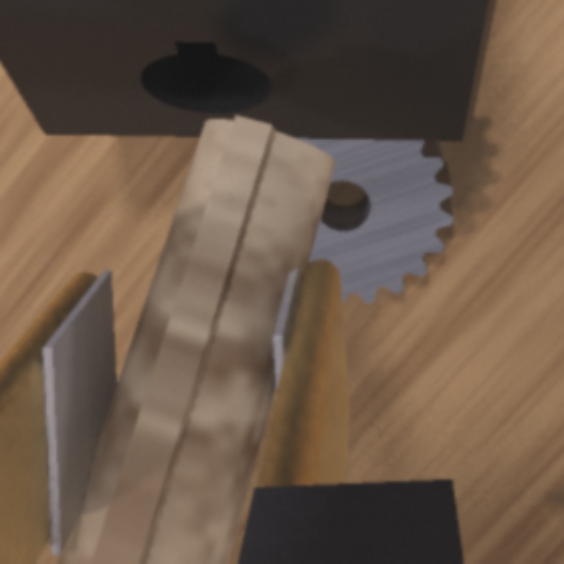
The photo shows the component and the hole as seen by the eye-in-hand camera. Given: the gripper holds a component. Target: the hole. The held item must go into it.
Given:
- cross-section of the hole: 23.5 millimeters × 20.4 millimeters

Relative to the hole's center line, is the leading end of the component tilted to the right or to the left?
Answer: right

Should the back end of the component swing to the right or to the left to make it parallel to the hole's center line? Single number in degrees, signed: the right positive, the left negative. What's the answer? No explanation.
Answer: 13

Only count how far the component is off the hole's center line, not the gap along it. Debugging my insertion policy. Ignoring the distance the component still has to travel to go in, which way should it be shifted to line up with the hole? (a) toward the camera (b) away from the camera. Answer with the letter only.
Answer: b

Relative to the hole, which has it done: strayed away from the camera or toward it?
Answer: toward

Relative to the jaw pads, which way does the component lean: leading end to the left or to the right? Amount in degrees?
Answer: right, 18°

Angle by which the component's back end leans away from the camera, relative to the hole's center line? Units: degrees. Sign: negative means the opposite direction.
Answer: 13

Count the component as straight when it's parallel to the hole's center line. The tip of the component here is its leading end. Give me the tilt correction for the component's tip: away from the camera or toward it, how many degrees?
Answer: Away from the camera, 13°

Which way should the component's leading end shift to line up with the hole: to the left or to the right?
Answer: left

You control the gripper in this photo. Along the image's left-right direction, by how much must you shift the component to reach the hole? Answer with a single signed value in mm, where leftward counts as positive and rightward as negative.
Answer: +10.2 mm
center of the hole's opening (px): (206, 84)
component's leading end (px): (269, 143)
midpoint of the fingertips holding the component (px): (206, 347)
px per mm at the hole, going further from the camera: 2.9
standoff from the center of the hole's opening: 10.5 mm
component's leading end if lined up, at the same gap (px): (198, 150)
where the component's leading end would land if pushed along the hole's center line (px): (274, 76)
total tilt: 18°
